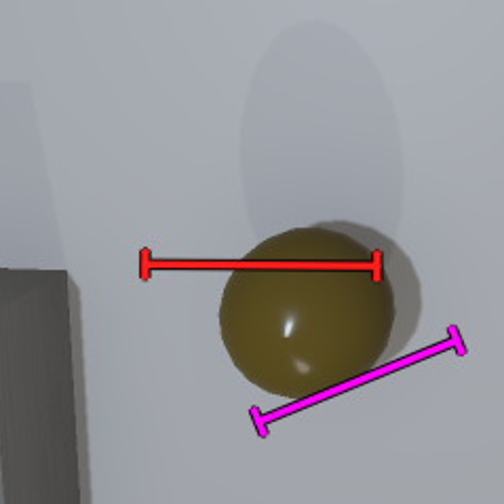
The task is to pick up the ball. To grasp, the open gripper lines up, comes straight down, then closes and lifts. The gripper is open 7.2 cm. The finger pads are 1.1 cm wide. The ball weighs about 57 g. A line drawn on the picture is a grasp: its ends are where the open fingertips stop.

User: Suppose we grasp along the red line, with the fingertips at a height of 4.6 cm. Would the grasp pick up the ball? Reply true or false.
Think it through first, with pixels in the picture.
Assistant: Open fingertips: (145, 264) and (377, 266)
Way in: clear.
The fingers overlap it by 0.5 cm from their tips.
They meet a corner or a slope.
That's too steep for friction to hold.
Answer: false
